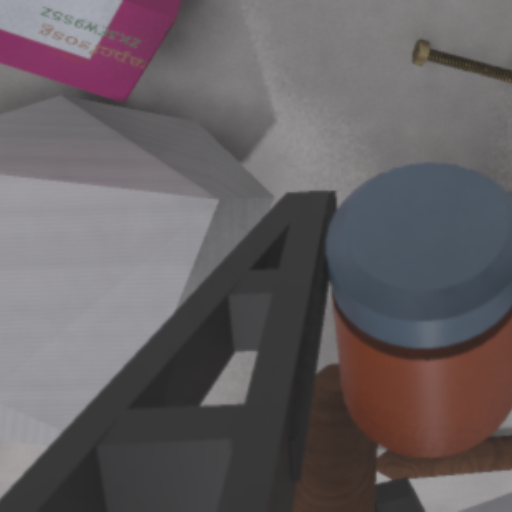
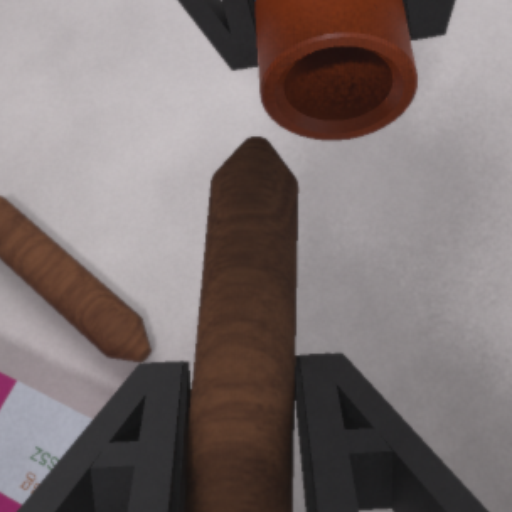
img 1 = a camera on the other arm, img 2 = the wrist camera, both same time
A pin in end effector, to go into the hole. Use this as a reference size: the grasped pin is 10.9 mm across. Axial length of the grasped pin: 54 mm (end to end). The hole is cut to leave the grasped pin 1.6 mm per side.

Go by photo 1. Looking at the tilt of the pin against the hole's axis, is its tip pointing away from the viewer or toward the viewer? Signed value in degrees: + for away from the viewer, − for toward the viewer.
0
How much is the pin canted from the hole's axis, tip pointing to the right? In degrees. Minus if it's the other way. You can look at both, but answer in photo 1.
+5
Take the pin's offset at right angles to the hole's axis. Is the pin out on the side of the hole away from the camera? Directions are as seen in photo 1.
Yes
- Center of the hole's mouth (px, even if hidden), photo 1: [432, 371]
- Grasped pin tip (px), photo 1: [334, 377]
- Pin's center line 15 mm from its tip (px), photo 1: [333, 454]
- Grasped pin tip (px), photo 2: [256, 145]
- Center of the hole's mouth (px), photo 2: [339, 91]
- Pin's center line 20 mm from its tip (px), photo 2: [249, 280]
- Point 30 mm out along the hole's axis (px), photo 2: [365, 297]
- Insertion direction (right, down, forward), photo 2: [-0.05, -0.73, 0.69]
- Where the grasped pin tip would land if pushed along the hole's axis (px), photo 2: [255, 120]
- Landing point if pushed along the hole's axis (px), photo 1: [331, 354]
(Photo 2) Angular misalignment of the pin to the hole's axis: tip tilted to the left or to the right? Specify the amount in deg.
Right, 5 degrees
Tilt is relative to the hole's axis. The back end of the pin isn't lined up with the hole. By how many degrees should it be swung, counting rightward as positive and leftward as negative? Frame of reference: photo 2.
+5°
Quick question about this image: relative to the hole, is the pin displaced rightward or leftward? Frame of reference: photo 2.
It's displaced leftward.
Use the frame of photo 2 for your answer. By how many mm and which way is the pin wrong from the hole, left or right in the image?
11.1 mm left
